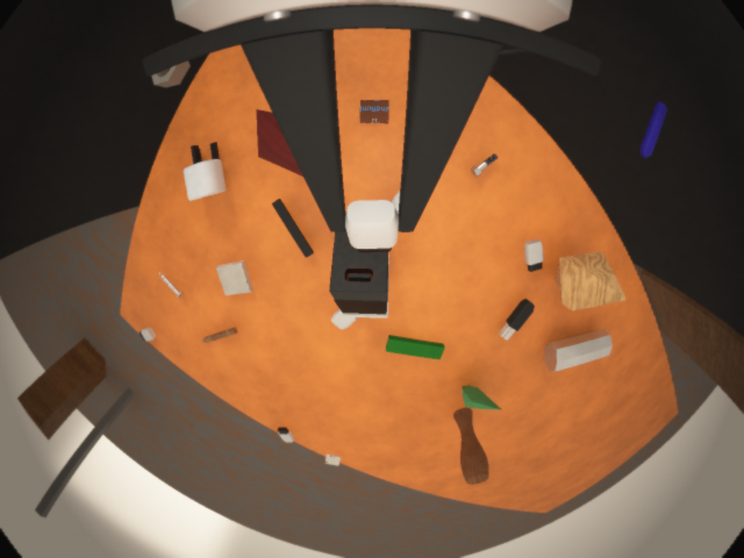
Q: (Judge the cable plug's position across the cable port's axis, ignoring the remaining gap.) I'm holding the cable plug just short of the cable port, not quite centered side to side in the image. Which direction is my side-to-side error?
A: Rightward.
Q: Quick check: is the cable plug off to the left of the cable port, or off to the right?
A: It's off to the right.
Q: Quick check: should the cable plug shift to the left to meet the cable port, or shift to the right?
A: It should shift to the left.
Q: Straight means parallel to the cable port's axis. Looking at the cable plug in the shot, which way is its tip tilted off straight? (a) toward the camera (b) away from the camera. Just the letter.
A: b
